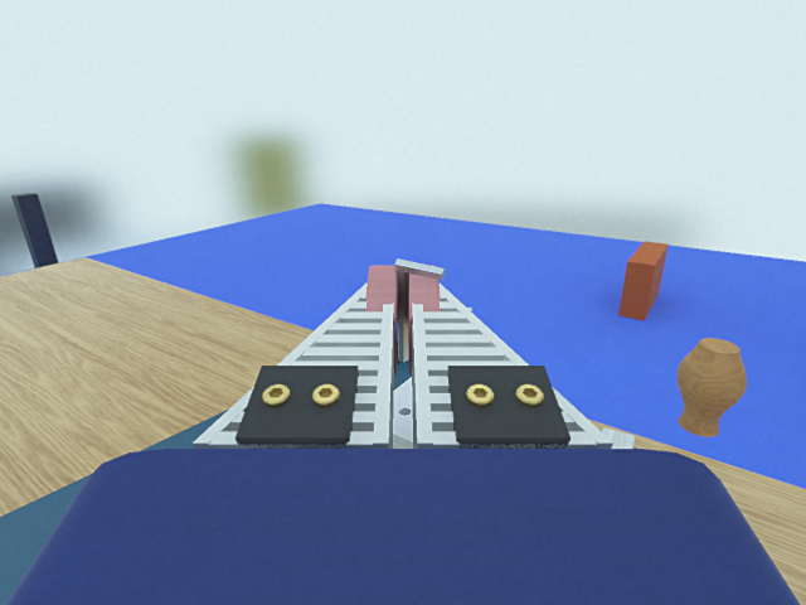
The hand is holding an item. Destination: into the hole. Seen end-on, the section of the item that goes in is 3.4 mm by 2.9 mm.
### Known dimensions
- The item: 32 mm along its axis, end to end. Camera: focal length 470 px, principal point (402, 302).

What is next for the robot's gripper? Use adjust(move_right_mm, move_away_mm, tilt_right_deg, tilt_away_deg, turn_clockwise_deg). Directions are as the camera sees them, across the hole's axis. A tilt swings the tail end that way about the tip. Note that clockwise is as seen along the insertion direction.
adjust(0.2, 0.0, -1, 12, 12)
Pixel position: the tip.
(403, 359)
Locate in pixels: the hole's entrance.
(405, 411)
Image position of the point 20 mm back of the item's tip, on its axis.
(403, 301)
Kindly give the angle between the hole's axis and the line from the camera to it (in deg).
55
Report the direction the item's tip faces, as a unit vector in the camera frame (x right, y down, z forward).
[0.00, 0.83, 0.56]
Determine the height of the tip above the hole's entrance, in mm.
18.0
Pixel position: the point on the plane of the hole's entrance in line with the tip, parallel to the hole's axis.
(404, 411)
